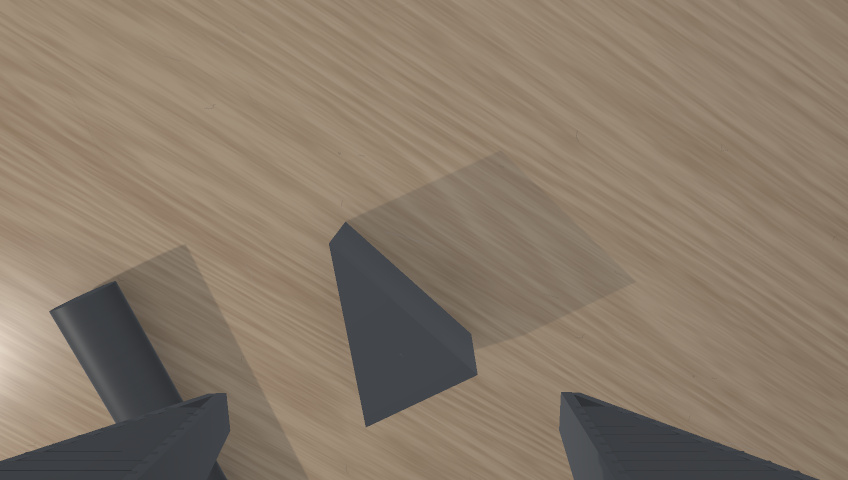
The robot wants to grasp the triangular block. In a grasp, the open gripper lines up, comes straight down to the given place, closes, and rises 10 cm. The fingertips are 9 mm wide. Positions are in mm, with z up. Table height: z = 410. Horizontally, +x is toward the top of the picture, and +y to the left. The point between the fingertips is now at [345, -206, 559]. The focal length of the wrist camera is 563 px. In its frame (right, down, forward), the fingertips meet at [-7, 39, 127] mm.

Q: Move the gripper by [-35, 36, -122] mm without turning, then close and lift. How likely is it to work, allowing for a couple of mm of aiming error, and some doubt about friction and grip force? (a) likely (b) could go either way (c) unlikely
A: c

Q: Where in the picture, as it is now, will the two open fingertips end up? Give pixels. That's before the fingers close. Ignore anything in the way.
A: [252, 337] and [417, 336]

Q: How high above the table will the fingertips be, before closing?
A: 26 mm
